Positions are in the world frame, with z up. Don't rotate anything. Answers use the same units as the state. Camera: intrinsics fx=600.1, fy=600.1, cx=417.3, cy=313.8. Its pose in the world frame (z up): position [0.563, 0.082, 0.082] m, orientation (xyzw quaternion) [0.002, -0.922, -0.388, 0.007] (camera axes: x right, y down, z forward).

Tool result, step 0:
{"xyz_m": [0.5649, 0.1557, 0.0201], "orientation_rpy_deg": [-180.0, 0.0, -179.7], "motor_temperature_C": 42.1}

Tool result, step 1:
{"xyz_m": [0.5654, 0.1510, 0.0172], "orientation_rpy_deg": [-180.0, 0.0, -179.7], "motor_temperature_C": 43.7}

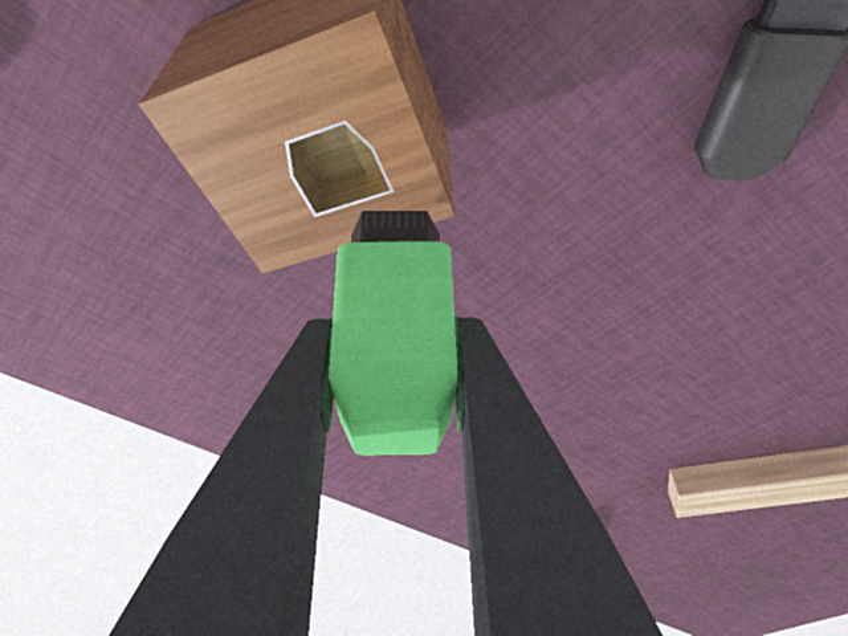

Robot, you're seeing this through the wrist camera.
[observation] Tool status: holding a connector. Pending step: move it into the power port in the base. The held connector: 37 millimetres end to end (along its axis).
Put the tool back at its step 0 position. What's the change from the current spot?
[-0.0005, 0.0047, 0.0029]
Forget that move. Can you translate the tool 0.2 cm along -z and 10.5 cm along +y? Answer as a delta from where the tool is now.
[0.0000, 0.1050, -0.0020]
